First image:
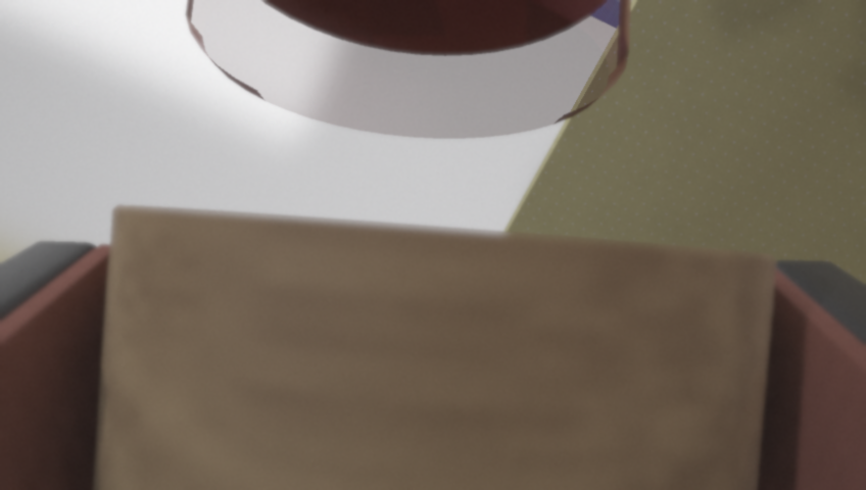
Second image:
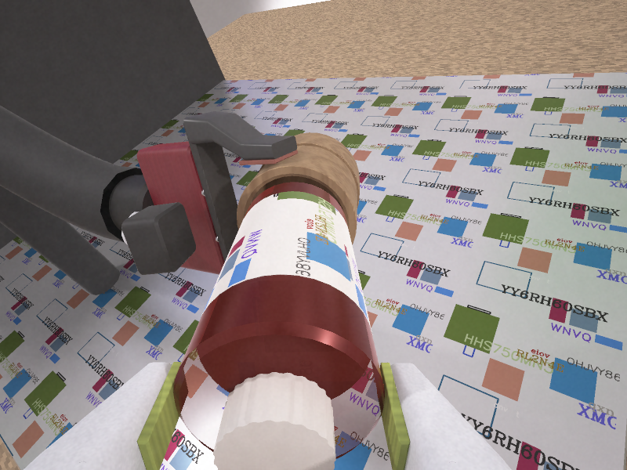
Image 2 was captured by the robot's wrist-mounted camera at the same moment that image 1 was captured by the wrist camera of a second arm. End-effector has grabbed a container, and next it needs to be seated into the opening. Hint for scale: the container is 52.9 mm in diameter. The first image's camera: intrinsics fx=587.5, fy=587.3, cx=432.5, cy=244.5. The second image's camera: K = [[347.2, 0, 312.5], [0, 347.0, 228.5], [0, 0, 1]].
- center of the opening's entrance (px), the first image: [441, 231]
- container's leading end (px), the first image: [408, 81]
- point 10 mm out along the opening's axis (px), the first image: [448, 147]
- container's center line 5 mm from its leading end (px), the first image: [411, 43]
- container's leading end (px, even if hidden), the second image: [295, 230]
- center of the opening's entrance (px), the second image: [295, 224]
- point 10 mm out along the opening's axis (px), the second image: [292, 232]
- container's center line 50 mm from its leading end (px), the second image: [290, 286]
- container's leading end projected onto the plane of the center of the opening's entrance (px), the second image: [301, 215]
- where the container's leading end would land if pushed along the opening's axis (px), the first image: [397, 228]
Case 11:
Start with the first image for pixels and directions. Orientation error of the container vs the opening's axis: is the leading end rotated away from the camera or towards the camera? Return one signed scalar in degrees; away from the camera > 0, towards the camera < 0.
-7.2
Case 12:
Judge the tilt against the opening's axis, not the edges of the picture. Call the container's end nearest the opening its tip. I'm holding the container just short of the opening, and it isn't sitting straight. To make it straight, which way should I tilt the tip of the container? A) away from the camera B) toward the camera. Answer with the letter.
A
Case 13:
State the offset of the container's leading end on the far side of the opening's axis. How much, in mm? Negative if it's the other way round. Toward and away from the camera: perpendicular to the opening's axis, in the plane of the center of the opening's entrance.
4.5
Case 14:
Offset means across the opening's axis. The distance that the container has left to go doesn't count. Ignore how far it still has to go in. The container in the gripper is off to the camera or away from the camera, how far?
Away from the camera, 4.5 mm.
